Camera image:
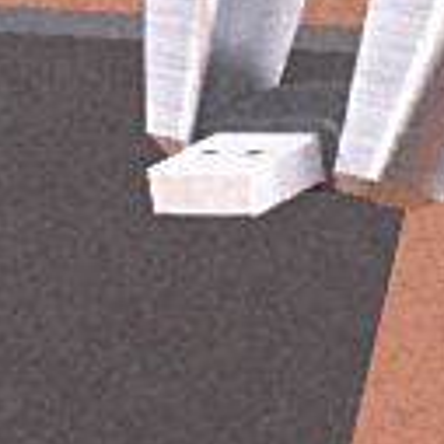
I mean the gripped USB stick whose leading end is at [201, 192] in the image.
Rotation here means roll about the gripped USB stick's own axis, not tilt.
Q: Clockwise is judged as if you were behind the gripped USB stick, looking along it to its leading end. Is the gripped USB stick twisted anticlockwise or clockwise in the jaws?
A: clockwise

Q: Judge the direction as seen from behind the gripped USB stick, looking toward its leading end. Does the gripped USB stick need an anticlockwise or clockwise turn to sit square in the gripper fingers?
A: anticlockwise

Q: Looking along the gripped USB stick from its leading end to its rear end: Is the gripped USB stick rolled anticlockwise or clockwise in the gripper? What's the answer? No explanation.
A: anticlockwise

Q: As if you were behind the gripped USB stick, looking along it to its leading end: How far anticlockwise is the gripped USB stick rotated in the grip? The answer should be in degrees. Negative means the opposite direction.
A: -8
